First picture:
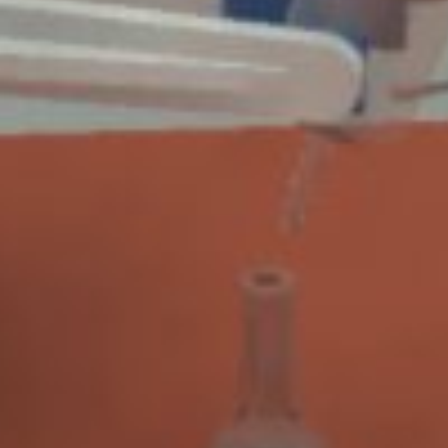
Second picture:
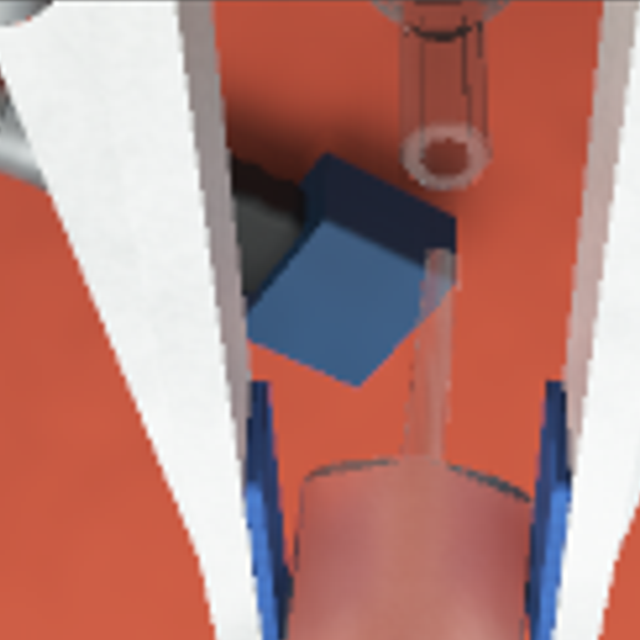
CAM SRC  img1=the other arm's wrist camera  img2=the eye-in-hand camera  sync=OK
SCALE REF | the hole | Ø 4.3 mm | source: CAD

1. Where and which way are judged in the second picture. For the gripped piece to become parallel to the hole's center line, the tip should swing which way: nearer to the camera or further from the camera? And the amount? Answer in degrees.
20° further
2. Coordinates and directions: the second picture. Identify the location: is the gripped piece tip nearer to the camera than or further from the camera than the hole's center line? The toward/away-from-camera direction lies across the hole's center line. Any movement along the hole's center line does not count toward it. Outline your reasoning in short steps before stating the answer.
The second picture: tip at x=443, y=257, hole at x=445, y=158
The first picture: tip at x=287, y=225, hole at x=266, y=279
Let g be the gap along the axis, d the offset away from the second picture's camera, and s the offset to the right in the second picture
s ≈ -0.3 mm
In the second picture it looks 8.1 mm out along the axis: 0.65 g + 0.76 d = 8.1
In the first picture it looks 7.3 mm out along the axis: 0.88 g - 0.12 d + 0.45 s = 7.3
Solving: g = 8.9 mm, d = 3.1 mm
=> further
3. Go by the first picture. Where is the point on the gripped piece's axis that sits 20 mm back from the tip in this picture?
x=334, y=107
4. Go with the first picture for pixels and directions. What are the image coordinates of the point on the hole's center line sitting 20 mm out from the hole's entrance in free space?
x=266, y=146
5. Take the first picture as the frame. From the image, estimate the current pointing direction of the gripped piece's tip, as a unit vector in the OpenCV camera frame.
[-0.24, 0.72, 0.65]
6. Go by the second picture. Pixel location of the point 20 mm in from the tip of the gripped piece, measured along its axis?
x=420, y=481
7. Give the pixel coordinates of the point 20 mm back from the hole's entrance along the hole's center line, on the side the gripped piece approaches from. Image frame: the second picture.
x=448, y=328
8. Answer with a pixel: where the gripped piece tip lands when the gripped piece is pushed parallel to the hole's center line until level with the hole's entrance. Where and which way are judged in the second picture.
x=442, y=185
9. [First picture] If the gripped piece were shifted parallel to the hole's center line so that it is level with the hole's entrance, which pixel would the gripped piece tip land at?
x=287, y=283
